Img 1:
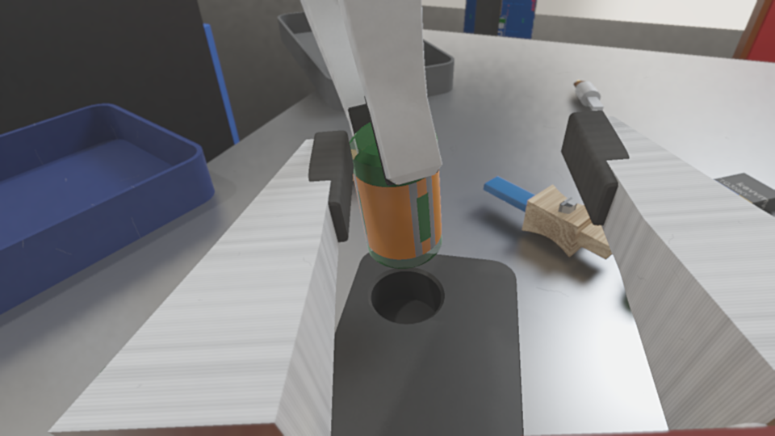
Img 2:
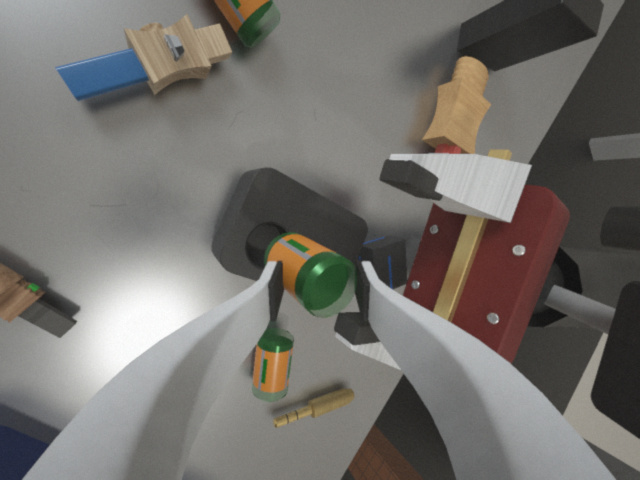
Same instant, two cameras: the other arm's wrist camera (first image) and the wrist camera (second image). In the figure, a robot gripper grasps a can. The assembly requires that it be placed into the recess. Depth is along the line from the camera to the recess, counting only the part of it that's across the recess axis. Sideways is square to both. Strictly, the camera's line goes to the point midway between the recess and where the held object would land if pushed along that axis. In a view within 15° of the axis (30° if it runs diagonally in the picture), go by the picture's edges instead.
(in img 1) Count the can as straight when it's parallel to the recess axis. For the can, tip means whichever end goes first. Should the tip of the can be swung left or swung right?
It should be swung left.
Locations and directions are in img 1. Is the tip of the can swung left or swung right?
It's swung right.
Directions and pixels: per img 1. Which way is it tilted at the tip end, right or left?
right
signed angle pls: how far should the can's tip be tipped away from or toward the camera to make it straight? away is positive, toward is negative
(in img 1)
-4°
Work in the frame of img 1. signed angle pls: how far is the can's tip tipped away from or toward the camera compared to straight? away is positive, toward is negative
+4°
